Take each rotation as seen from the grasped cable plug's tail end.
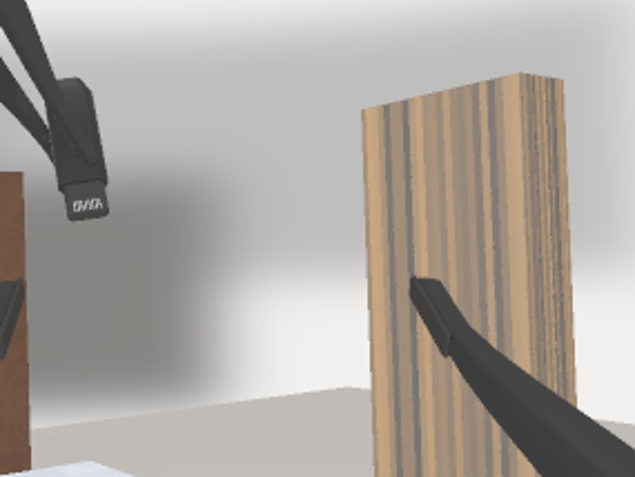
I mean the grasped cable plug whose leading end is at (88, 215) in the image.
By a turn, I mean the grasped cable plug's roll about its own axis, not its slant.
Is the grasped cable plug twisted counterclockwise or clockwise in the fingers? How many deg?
18 degrees clockwise

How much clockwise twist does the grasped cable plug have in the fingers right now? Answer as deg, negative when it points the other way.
18
